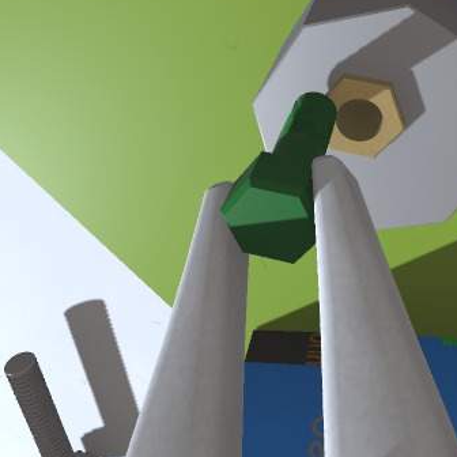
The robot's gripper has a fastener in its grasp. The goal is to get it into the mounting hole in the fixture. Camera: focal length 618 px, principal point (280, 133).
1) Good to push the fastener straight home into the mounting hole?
Not yet. Tilt the fastener's rear end 3° right and 3° to the near side, pivoting on its leading end. Move the fastener 7.8 mm right and 0.7 mm to the far side. Then guide it straight in.

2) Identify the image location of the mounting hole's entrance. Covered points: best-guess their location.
(359, 120)

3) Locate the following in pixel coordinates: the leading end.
(315, 111)

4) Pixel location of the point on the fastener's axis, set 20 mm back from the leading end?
(291, 172)

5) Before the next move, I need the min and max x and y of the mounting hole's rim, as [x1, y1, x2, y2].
[335, 98, 383, 141]

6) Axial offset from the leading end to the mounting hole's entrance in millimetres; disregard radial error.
1.3 mm

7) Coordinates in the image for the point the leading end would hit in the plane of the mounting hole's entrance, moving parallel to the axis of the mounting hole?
(316, 108)

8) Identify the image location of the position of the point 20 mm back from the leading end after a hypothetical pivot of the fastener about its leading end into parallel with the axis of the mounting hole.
(299, 167)
